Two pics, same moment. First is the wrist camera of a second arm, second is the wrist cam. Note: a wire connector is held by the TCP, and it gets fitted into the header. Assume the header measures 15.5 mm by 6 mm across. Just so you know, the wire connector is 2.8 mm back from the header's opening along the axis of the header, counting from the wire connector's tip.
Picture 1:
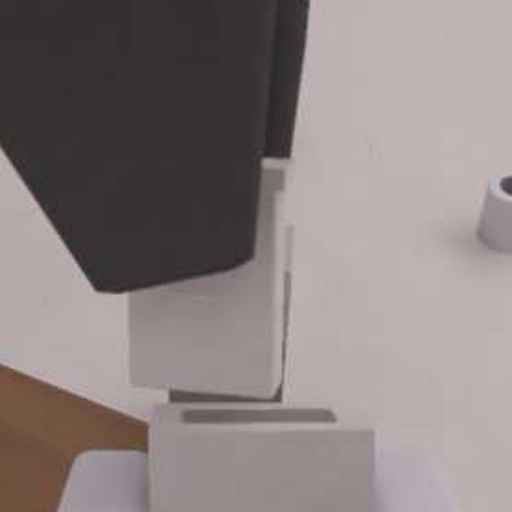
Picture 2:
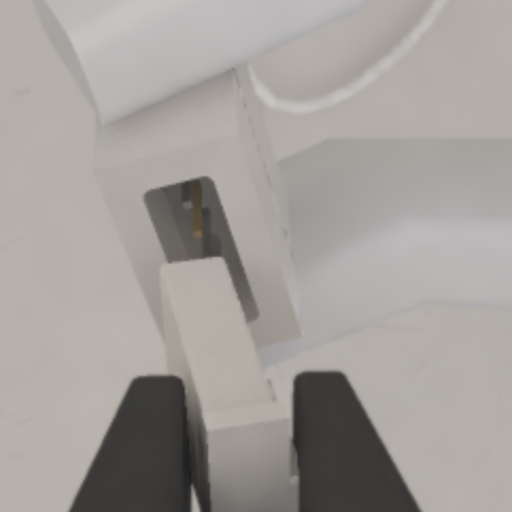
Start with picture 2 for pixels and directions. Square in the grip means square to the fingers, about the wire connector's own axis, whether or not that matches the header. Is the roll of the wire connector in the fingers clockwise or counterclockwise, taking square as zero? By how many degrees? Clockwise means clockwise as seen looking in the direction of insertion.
0 degrees

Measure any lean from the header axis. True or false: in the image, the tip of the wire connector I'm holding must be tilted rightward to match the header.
True

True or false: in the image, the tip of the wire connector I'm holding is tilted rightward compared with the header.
False

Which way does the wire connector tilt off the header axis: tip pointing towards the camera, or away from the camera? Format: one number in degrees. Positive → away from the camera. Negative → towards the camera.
3

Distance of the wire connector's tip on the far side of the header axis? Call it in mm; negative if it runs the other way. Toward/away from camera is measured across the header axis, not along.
5.7

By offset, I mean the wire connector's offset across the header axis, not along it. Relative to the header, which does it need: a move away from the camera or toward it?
toward

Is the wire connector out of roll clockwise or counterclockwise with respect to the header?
clockwise

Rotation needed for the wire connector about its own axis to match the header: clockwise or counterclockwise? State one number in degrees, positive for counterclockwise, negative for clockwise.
14
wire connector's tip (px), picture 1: (205, 384)
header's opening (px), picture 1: (258, 415)
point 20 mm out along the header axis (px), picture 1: (258, 216)
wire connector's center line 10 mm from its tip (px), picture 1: (205, 290)
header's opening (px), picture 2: (203, 258)
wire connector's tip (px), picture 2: (195, 331)
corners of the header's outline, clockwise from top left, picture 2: (140, 192), (211, 174), (261, 319), (196, 335)
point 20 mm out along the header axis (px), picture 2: (208, 416)
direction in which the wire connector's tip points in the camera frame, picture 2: [-0.23, -0.66, 0.72]
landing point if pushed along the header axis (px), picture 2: (195, 311)
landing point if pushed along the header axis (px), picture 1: (205, 410)

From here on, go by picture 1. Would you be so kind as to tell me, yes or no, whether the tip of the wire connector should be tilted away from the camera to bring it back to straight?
No

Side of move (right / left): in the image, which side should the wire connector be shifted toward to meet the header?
Right
